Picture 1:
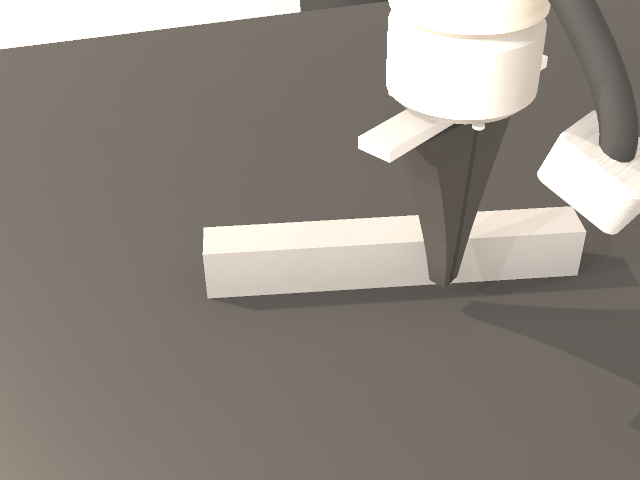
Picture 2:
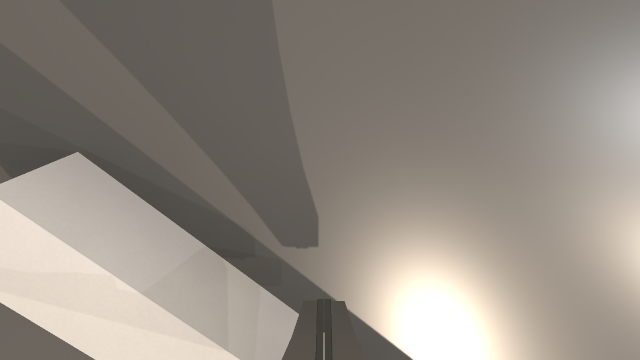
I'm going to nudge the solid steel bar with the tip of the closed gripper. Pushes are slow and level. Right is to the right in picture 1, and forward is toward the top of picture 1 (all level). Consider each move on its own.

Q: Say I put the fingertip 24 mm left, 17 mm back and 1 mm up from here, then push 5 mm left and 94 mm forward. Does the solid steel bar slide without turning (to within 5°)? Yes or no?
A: No

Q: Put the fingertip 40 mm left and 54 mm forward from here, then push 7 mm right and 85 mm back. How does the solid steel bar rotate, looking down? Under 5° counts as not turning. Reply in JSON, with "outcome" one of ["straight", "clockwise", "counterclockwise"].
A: {"outcome": "counterclockwise"}

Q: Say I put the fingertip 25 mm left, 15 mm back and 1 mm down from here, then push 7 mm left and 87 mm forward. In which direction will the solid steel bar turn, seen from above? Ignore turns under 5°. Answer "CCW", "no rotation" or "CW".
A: CW

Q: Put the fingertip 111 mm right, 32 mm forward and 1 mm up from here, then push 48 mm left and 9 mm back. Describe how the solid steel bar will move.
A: It slides along with almost no turn.

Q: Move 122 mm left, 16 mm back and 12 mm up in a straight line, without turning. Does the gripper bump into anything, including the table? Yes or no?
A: No

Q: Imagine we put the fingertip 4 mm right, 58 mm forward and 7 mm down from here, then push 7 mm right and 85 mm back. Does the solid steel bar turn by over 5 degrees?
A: Yes.

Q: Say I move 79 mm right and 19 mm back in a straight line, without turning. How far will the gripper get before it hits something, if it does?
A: All the way

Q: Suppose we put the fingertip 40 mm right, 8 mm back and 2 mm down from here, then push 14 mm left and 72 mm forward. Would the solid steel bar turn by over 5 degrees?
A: Yes.

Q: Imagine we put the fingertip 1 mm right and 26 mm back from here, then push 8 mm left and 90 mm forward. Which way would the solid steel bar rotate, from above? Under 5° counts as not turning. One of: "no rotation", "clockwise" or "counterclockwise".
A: counterclockwise

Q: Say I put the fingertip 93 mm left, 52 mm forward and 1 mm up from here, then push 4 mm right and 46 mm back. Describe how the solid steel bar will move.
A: It slides, and turns counterclockwise by about 15° (seen from above).

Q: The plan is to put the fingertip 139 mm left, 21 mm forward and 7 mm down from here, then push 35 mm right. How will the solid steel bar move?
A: It slides along with almost no turn.

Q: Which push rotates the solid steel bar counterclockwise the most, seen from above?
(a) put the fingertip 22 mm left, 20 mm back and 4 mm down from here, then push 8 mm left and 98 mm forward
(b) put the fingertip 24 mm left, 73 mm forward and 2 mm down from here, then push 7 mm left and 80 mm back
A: (b)

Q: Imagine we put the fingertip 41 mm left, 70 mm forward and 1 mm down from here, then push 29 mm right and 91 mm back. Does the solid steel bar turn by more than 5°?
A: Yes.
